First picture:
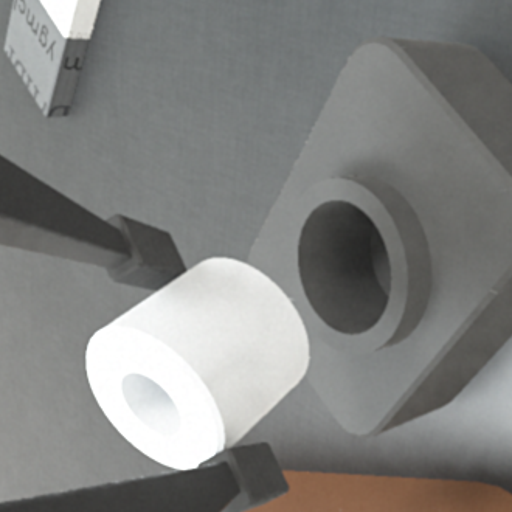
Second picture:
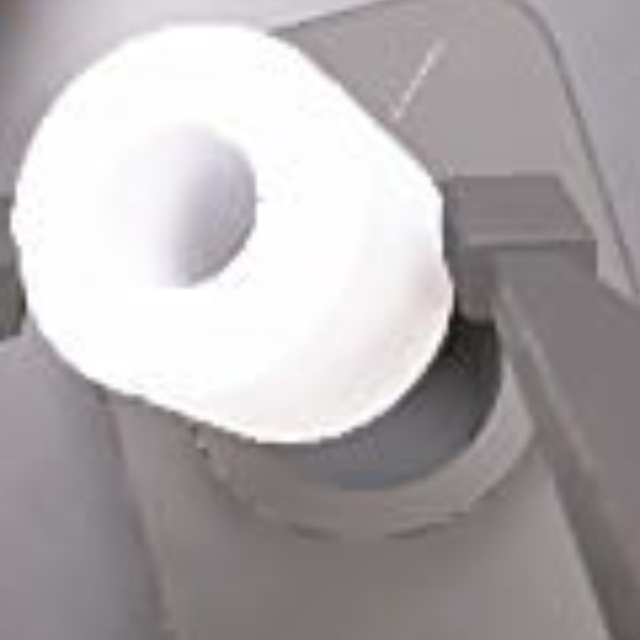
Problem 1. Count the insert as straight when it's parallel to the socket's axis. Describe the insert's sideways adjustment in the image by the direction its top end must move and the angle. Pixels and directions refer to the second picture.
Right, 21°
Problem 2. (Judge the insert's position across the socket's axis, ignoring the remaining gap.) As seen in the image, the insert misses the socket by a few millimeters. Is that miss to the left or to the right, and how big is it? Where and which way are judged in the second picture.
To the left, 7.8 mm
